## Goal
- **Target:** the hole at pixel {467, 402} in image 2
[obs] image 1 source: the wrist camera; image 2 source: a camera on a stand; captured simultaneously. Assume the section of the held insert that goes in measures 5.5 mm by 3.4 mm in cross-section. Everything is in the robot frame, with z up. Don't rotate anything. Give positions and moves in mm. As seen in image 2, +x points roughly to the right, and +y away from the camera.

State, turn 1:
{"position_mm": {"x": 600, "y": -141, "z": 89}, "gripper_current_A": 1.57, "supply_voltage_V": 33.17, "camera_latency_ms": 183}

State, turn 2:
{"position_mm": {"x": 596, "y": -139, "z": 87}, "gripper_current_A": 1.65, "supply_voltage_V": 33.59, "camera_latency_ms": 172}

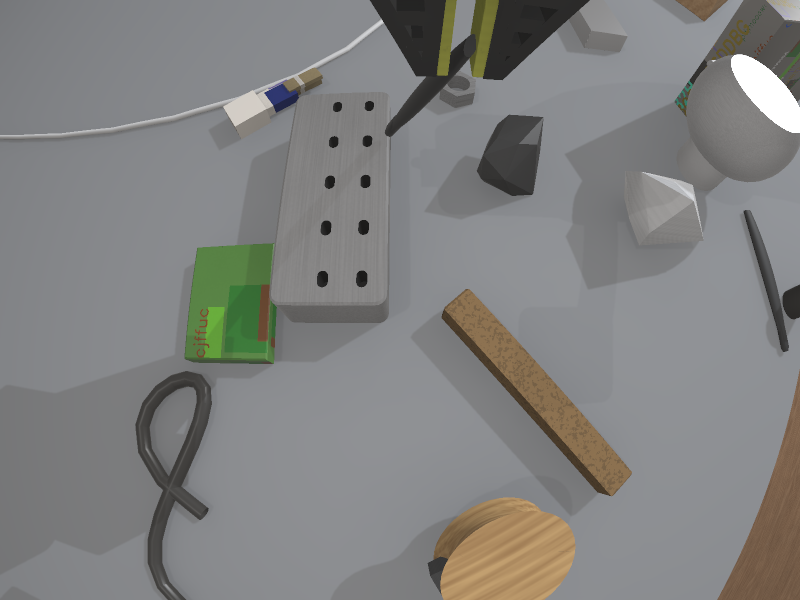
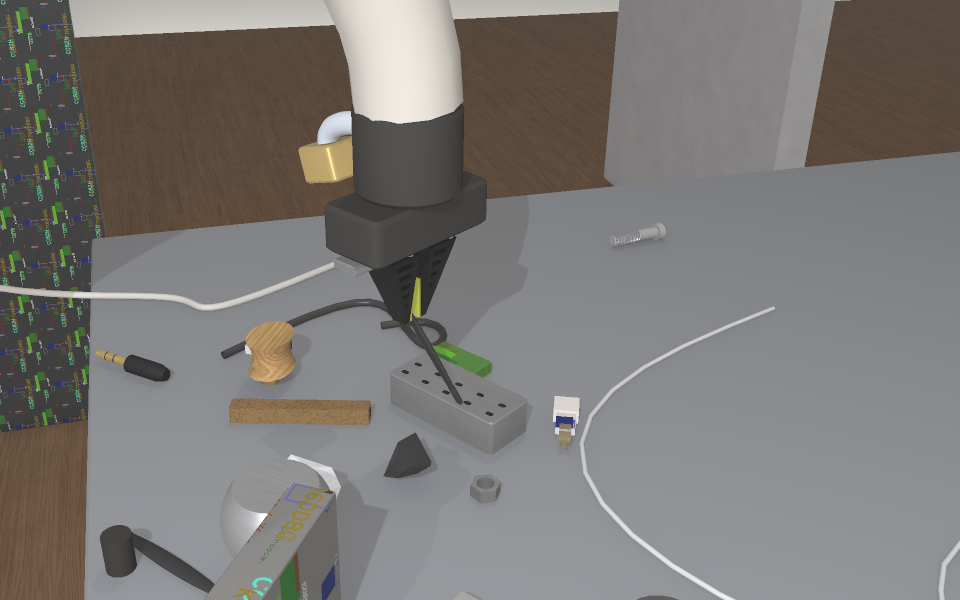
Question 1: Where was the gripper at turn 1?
{"x": 600, "y": -141, "z": 89}

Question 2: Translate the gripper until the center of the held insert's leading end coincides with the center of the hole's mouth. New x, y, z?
{"x": 600, "y": -132, "z": 83}

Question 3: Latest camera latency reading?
172 ms
